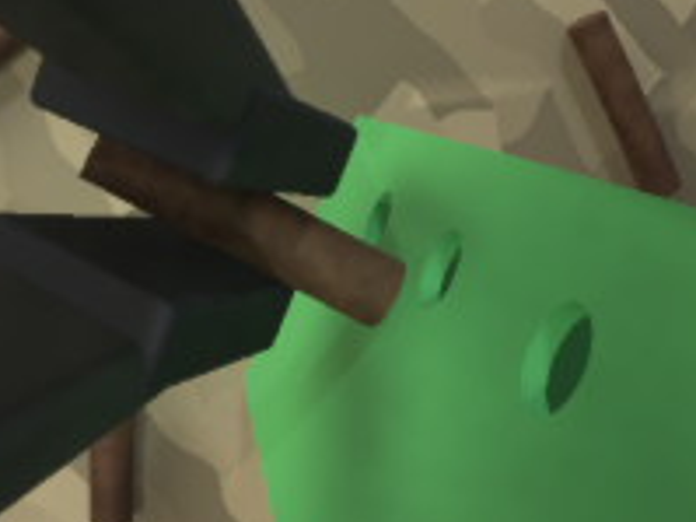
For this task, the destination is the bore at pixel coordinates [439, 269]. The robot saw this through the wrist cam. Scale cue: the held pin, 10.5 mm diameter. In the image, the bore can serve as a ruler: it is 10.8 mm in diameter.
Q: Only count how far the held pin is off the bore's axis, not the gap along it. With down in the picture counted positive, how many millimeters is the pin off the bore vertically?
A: 5.8 mm
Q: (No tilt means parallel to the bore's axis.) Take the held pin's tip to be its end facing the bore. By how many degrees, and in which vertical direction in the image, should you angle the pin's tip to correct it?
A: 6° up
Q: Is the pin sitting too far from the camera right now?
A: Yes
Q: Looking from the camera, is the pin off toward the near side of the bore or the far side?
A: Far side
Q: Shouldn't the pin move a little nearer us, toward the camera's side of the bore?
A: Yes
